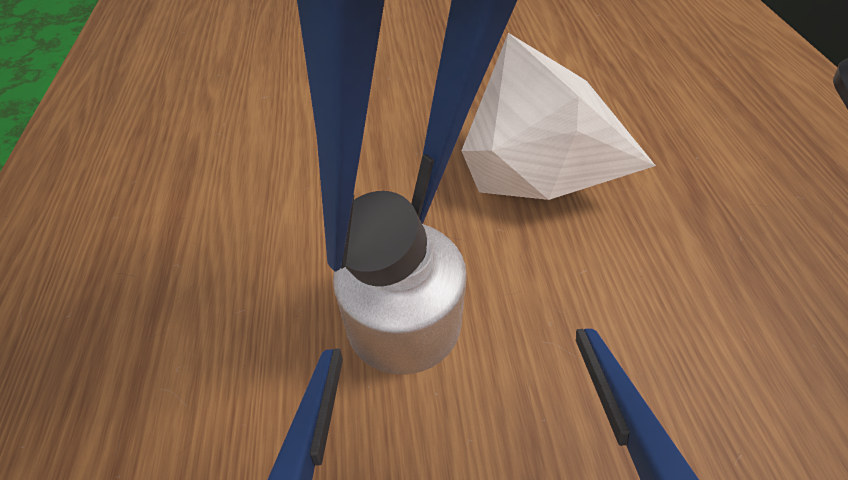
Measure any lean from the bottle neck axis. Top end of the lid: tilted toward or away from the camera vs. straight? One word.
toward
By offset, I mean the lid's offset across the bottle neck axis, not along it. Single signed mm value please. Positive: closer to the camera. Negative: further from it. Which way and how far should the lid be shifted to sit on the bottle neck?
-2.1
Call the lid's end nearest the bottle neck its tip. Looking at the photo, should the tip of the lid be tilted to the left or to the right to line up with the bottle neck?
To the left.
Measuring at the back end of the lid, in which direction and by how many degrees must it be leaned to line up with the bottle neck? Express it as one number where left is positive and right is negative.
-15°
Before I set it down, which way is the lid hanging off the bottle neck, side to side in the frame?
Left
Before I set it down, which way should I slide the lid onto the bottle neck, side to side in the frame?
Right
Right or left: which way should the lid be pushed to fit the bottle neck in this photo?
It should be pushed to the right.
